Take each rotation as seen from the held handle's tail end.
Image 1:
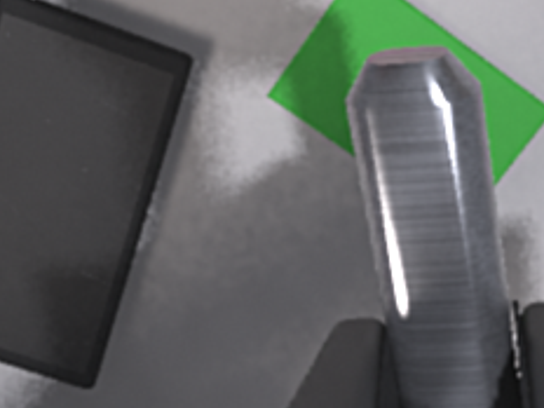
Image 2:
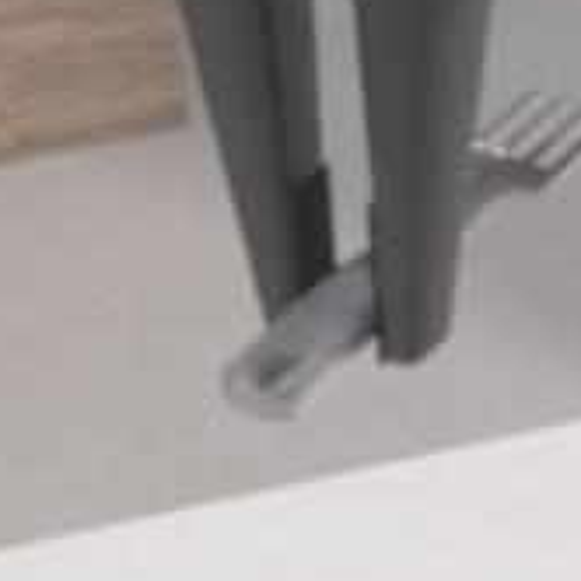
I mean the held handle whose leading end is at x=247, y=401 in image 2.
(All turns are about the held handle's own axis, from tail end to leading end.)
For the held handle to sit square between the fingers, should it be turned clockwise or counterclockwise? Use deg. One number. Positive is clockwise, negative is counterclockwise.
10
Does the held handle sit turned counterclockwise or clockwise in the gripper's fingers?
counterclockwise
